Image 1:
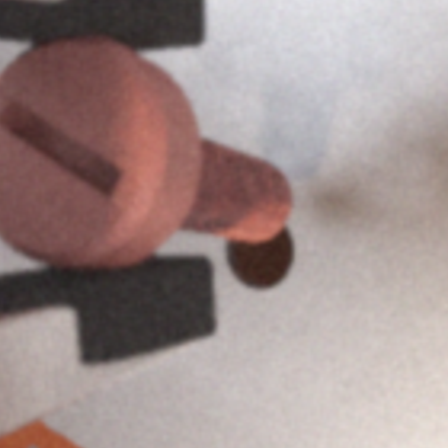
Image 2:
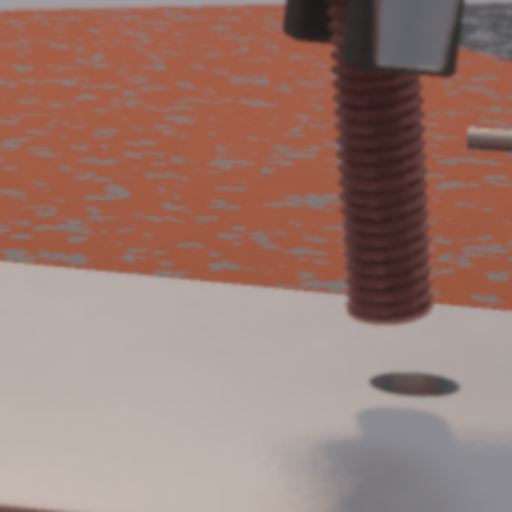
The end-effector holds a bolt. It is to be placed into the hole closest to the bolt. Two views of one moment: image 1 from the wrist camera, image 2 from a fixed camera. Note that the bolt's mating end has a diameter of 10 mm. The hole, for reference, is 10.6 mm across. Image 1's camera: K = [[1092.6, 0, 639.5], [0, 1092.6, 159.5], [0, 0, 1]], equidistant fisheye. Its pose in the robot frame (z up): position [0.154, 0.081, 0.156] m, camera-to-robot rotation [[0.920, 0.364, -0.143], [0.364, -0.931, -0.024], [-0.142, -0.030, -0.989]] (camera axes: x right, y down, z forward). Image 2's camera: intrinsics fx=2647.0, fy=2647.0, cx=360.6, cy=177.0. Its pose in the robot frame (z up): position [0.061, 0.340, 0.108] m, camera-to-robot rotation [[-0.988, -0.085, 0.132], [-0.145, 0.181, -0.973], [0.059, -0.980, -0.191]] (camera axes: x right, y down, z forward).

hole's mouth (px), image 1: [259, 250]
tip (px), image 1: [256, 200]
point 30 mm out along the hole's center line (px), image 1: [129, 262]
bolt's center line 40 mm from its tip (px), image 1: [100, 158]
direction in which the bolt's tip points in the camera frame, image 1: [0.00, 0.12, 0.99]
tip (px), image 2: [390, 310]
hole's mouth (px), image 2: [414, 384]
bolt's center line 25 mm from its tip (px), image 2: [378, 94]
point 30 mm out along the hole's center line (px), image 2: [431, 126]
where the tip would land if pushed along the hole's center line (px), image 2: [384, 400]
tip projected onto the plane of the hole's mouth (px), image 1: [293, 200]
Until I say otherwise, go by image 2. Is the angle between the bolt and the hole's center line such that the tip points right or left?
right
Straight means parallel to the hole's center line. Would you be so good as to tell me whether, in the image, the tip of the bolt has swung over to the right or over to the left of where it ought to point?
It has swung 6° over to the right.
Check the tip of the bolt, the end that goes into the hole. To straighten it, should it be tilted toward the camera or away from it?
Toward the camera
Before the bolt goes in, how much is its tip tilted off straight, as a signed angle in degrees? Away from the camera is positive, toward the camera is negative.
+7°
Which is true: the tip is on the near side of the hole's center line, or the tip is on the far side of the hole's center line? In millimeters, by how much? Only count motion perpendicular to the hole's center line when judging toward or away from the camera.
near side, 7.7 mm
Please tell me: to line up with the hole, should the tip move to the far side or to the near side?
far side
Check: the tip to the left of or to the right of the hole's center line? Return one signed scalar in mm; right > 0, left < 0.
-3.3
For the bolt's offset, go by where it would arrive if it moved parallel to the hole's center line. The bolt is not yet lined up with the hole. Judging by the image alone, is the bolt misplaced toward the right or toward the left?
Toward the left
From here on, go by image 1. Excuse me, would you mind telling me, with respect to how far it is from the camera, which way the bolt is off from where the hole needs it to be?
Too near the camera
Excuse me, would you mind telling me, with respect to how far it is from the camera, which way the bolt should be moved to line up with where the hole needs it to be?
Farther from the camera
